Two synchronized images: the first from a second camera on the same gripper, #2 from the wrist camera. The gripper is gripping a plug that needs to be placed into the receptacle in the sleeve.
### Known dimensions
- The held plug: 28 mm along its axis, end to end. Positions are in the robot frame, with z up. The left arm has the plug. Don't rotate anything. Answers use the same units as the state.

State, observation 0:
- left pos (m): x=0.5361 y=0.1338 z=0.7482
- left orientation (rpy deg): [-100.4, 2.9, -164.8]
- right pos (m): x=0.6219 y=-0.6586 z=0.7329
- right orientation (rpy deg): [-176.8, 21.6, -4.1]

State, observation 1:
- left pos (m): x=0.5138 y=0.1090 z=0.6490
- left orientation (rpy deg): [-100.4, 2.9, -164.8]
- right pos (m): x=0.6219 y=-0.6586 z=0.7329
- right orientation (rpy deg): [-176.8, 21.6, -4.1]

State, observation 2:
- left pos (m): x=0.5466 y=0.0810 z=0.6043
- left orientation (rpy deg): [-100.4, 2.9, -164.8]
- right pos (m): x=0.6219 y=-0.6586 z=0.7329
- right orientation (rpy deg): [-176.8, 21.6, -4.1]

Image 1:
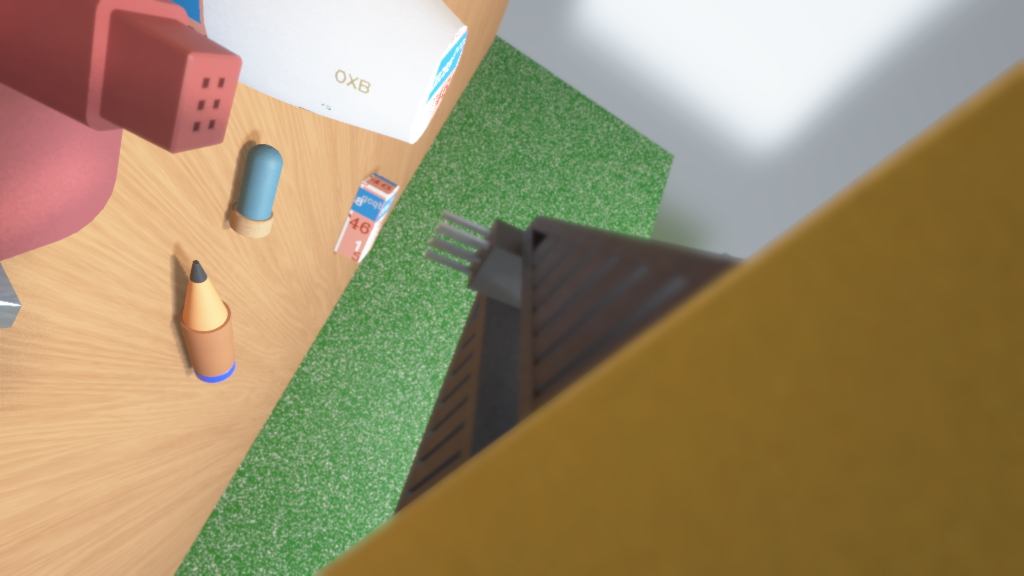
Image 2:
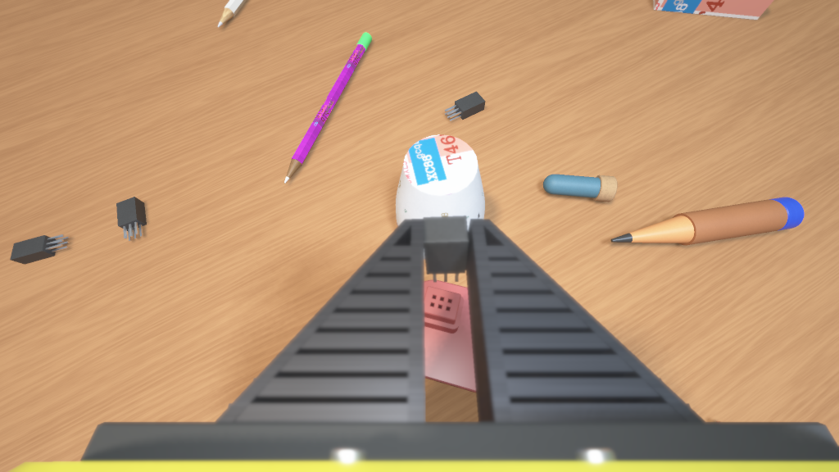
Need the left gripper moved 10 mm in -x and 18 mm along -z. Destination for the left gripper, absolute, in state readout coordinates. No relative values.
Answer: x=0.5366 y=0.0810 z=0.5863

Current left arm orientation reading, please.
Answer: [-100.4, 2.9, -164.8]
